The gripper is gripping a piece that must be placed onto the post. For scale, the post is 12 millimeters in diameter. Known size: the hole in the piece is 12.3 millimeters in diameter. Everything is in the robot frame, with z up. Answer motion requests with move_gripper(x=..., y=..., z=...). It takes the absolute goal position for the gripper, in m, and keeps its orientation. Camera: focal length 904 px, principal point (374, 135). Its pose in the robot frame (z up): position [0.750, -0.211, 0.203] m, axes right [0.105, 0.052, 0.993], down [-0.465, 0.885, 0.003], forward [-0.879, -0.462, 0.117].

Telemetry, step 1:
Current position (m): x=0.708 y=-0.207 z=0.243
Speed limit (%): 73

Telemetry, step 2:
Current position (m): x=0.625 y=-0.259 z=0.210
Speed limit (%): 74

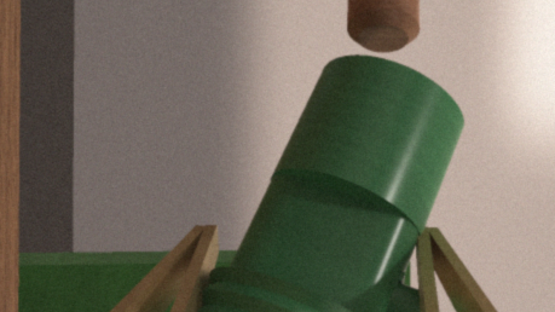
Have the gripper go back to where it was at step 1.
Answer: move_gripper(x=0.708, y=-0.207, z=0.243)
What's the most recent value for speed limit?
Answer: 74%
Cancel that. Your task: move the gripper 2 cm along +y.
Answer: move_gripper(x=0.625, y=-0.239, z=0.210)
